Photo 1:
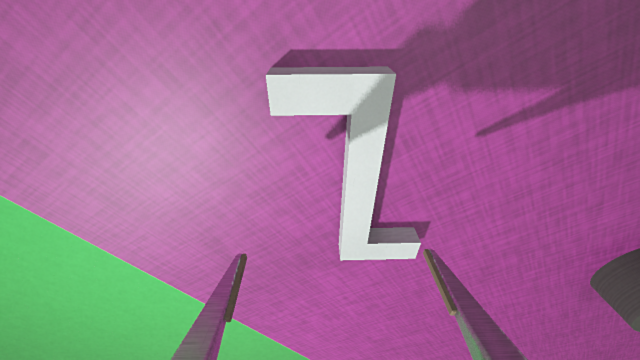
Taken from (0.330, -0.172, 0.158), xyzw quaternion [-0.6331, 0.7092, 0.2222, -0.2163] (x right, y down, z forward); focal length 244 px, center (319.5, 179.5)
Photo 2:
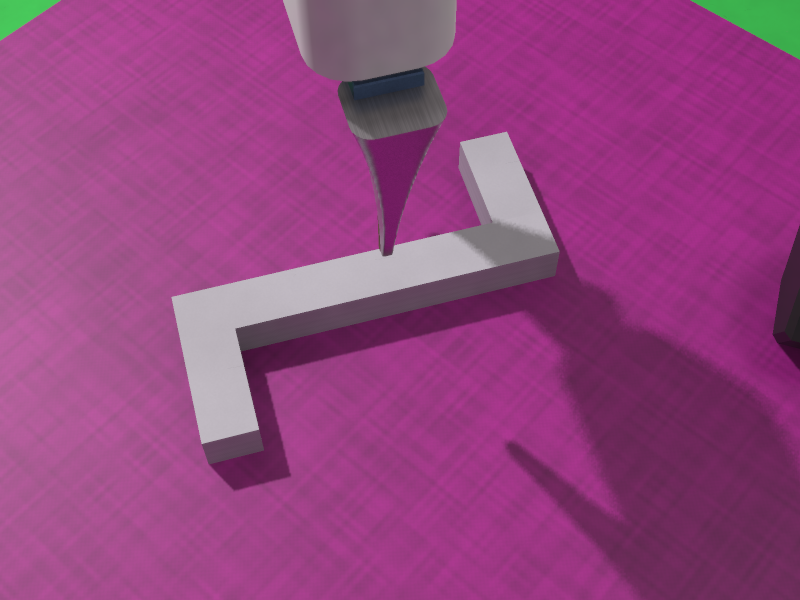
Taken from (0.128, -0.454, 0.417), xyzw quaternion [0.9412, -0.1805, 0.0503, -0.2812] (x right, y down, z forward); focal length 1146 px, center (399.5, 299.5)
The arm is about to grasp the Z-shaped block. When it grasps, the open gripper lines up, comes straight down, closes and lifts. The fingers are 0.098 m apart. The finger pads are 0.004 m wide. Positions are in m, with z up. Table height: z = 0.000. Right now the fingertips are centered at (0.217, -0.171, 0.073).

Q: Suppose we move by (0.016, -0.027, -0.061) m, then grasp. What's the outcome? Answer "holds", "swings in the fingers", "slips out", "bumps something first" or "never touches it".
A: holds
